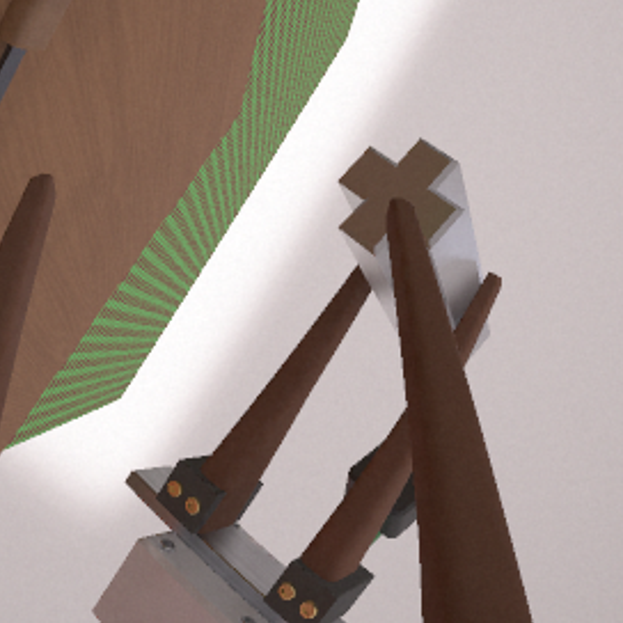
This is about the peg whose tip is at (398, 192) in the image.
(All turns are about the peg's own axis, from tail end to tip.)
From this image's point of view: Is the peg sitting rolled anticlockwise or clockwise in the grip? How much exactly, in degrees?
Clockwise, 5°
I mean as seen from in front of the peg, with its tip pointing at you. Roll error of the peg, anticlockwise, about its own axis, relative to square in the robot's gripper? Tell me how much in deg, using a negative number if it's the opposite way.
-5
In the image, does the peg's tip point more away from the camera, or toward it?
Toward
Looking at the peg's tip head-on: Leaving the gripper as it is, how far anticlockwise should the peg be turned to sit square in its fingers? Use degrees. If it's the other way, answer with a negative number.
5
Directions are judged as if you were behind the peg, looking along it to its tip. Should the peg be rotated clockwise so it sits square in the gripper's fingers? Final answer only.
Yes
